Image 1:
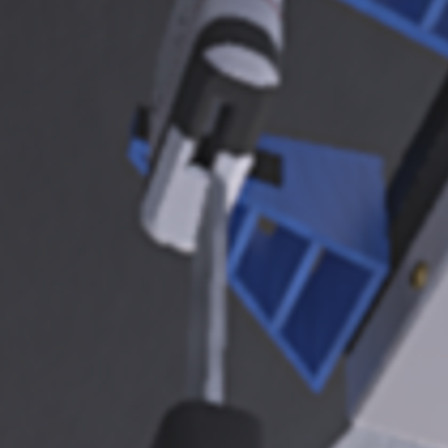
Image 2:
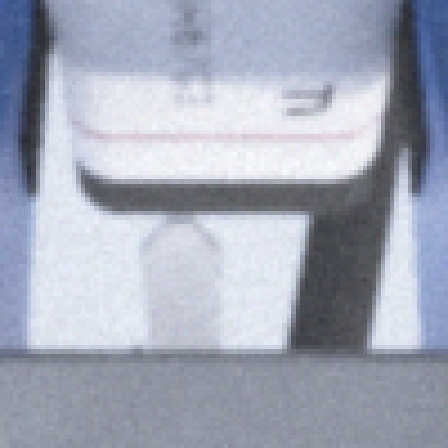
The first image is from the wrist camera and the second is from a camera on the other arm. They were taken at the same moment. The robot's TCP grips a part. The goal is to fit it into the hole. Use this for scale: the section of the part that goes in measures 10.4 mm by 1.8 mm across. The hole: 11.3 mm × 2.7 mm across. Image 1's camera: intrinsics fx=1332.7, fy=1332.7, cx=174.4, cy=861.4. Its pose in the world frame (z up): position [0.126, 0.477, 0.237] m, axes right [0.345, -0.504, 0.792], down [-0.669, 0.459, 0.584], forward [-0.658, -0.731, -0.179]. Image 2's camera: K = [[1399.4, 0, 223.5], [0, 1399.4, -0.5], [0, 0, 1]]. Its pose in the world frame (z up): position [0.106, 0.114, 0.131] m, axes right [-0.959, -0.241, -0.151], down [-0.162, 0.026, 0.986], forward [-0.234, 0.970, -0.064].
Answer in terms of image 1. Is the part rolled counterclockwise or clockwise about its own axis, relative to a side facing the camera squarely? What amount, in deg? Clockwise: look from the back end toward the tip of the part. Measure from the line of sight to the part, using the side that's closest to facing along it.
17° clockwise
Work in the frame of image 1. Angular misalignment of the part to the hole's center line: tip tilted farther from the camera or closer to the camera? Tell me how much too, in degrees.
0°
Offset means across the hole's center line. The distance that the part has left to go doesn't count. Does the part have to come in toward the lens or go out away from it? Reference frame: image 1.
out
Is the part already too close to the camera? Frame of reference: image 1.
Yes
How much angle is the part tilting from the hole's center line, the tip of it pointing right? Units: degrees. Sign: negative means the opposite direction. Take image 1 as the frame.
-1
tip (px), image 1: (212, 180)
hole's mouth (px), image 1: (210, 139)
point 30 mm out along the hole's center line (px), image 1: (202, 269)
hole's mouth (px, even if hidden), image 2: (190, 169)
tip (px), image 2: (179, 220)
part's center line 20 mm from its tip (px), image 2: (183, 294)
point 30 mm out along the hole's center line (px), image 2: (194, 285)
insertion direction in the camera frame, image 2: [0.00, -0.61, -0.79]
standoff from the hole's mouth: 12.1 mm
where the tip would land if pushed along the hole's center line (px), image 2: (177, 170)
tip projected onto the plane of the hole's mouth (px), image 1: (215, 130)
